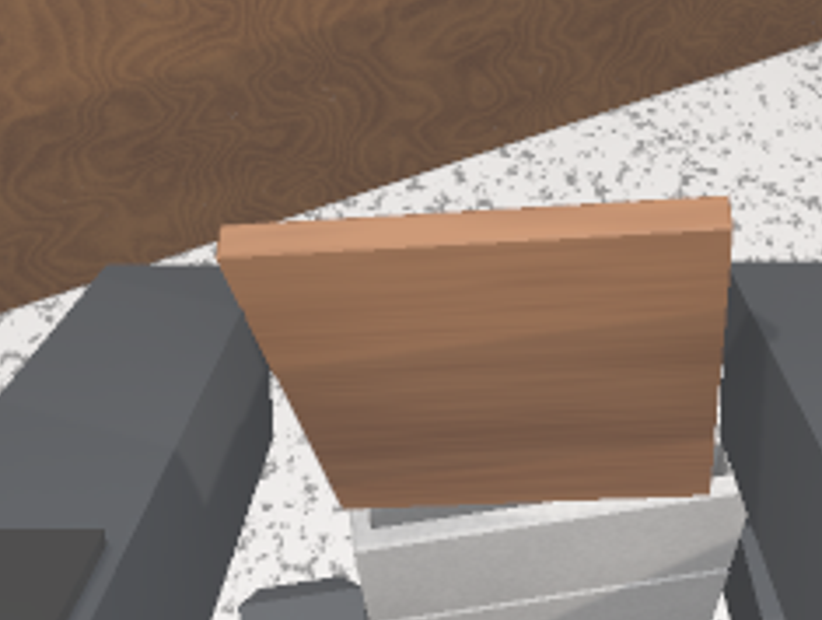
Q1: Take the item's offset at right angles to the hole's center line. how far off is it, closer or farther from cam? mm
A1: closer, 2.2 mm
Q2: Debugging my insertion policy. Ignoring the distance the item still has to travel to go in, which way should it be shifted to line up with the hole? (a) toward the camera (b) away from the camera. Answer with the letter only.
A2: b
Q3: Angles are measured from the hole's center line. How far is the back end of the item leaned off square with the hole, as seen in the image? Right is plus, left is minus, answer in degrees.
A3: -5°
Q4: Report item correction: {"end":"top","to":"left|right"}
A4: {"end":"top","to":"right"}
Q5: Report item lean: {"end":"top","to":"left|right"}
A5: {"end":"top","to":"left"}
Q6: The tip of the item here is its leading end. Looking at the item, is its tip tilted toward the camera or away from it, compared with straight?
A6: away
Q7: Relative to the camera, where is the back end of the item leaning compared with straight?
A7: Toward the camera
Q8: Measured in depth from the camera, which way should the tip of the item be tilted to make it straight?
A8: Toward the camera
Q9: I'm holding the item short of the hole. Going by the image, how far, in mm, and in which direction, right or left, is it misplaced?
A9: 2.4 mm, left
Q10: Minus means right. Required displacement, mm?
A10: -2.4 mm
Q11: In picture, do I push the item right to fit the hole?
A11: Yes
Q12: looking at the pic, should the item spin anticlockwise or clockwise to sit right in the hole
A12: anticlockwise
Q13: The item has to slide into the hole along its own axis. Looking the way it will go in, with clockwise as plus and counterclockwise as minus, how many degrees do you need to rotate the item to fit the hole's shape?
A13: -9°
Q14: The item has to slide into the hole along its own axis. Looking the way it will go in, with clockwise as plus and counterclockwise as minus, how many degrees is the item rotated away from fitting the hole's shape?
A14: +9°
